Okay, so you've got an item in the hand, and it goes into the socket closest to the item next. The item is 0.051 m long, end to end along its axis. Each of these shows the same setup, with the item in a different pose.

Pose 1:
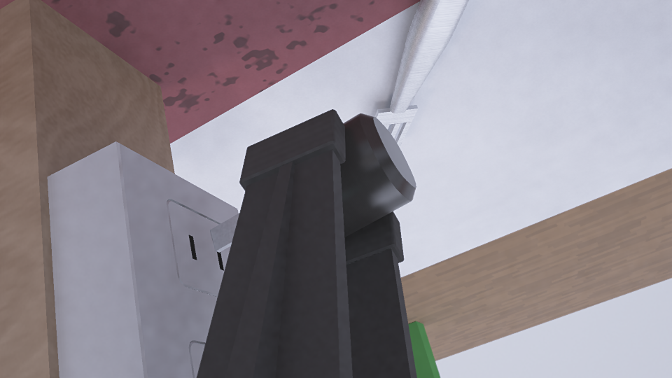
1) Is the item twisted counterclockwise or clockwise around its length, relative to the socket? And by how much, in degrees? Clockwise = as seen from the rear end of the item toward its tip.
0 deg
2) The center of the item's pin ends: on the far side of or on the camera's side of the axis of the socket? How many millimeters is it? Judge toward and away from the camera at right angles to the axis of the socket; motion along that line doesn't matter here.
1.6 mm to the far side
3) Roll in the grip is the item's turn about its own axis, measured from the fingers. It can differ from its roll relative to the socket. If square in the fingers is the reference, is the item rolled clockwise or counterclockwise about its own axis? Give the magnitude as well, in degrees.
31 deg counterclockwise
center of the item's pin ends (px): (227, 247)

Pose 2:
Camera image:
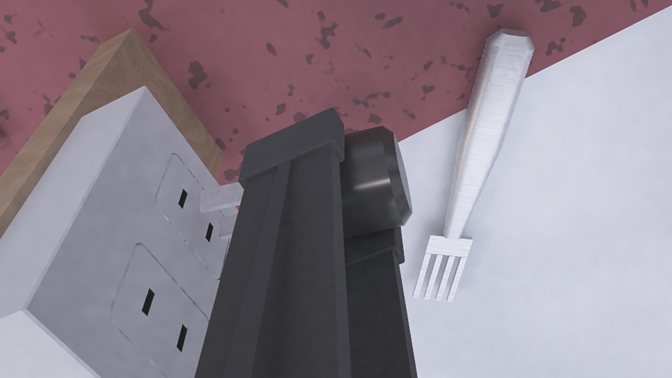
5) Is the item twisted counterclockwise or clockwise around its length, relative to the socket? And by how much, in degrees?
16 deg counterclockwise
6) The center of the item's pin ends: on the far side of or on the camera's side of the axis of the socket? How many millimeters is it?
2.9 mm to the camera's side
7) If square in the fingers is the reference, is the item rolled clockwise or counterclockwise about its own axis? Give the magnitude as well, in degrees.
16 deg counterclockwise
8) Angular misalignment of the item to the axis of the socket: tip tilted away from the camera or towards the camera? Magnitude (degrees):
5 deg towards
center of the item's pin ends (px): (210, 215)

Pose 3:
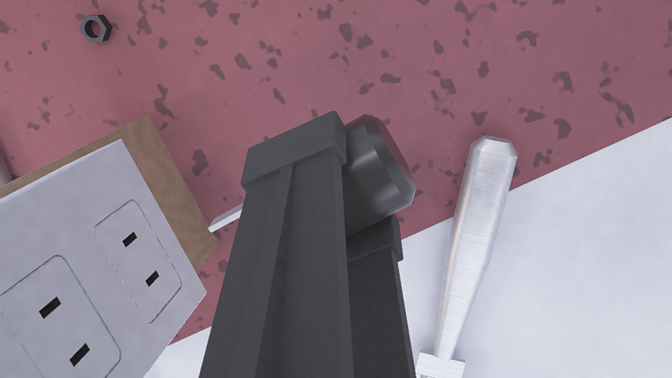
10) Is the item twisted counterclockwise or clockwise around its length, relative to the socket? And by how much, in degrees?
3 deg counterclockwise
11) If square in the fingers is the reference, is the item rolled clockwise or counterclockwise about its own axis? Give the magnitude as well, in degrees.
16 deg clockwise
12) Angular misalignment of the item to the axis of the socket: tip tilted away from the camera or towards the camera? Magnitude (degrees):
3 deg towards
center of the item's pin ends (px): (224, 245)

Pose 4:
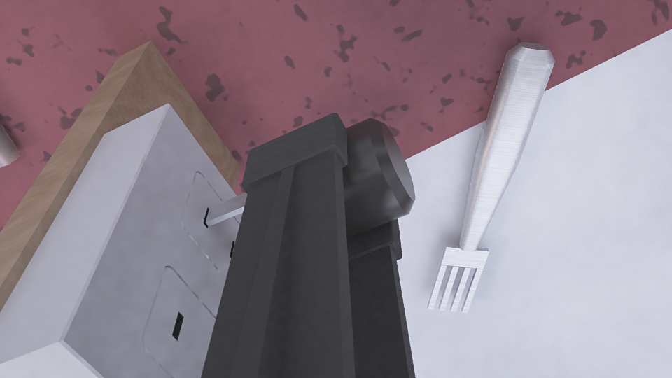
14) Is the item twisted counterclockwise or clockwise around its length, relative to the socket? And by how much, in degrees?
0 deg
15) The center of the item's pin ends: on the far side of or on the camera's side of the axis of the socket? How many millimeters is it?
0.0 mm
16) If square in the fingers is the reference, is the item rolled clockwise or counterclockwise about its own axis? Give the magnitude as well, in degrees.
0 deg
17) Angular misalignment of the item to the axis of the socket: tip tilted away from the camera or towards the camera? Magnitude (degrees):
0 deg
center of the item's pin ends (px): (221, 234)

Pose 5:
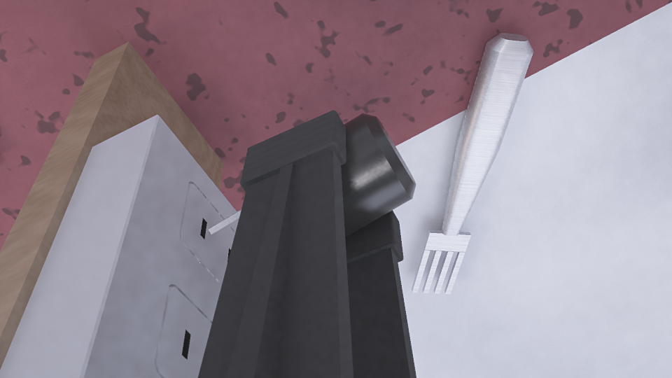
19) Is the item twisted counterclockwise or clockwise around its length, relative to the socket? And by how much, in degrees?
31 deg clockwise
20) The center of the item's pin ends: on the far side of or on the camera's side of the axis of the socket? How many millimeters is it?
4.1 mm to the camera's side
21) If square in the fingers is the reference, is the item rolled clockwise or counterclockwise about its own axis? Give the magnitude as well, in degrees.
27 deg clockwise
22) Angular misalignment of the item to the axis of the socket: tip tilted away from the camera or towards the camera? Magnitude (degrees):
5 deg towards
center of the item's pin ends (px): (224, 251)

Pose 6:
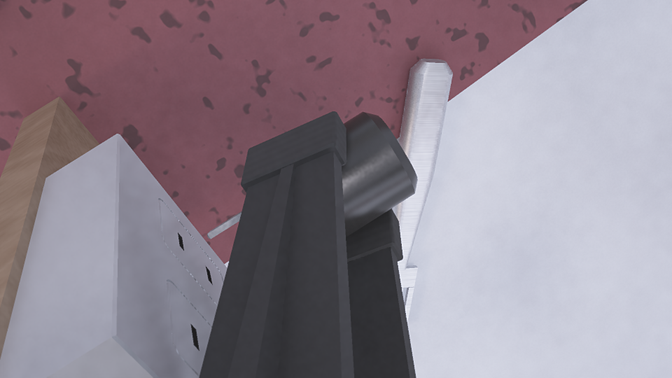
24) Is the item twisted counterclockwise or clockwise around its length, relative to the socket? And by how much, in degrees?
26 deg clockwise
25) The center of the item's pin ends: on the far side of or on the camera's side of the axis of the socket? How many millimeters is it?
1.1 mm to the camera's side
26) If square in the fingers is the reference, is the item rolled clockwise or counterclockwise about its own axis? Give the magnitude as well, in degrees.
26 deg clockwise
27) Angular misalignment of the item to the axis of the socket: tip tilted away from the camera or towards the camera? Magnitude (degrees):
1 deg towards
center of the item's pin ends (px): (222, 256)

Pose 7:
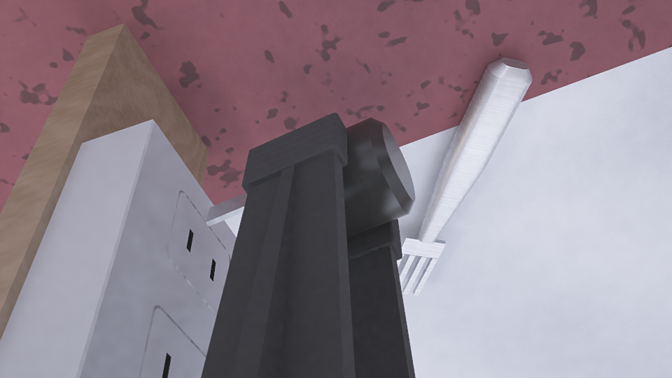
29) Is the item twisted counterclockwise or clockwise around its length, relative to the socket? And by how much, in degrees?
8 deg clockwise
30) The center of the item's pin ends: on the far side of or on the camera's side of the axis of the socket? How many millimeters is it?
1.1 mm to the far side
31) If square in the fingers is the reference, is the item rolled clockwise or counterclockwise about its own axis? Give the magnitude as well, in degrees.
0 deg
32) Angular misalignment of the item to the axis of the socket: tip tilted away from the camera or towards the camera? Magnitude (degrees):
3 deg away
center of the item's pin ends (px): (221, 234)

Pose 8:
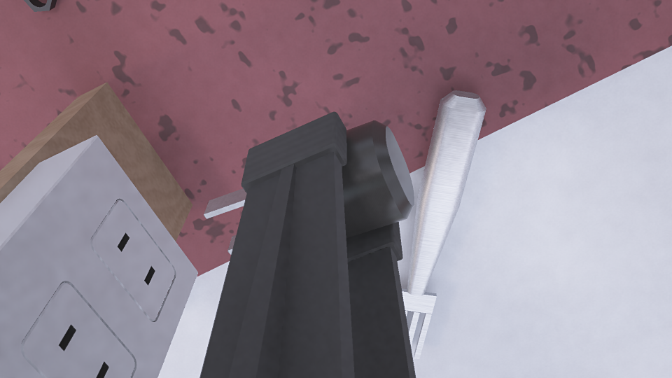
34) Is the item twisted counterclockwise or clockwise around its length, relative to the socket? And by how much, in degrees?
3 deg counterclockwise
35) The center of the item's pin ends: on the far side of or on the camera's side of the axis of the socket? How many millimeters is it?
1.6 mm to the camera's side
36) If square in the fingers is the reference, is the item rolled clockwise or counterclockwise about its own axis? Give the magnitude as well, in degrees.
3 deg clockwise
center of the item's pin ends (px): (218, 228)
